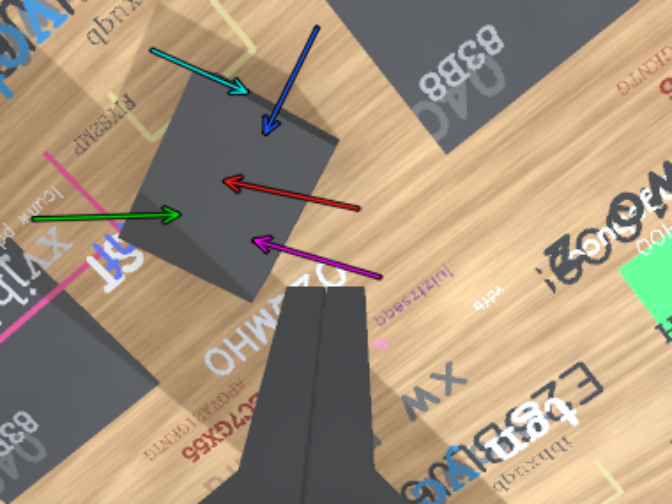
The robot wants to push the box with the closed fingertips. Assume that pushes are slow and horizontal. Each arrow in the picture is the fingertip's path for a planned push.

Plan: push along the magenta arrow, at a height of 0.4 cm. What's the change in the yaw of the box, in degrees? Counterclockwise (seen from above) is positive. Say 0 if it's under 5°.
-21
